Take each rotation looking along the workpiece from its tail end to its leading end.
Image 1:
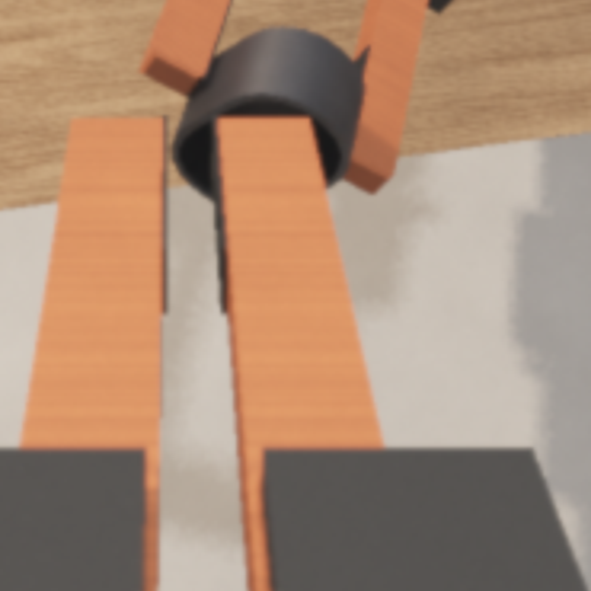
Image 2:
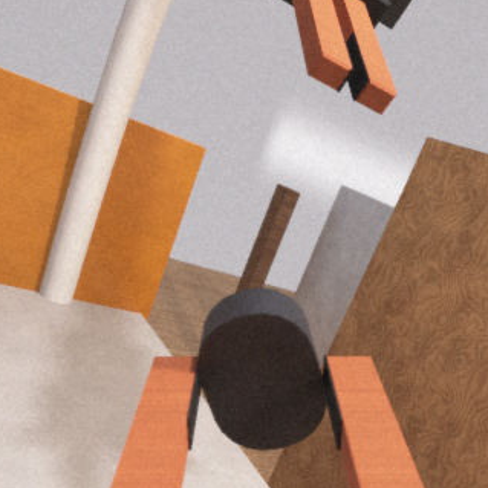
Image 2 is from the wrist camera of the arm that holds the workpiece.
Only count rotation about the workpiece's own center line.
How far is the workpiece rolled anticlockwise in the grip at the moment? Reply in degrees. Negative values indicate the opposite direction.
17.0
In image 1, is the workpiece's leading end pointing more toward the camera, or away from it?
Toward
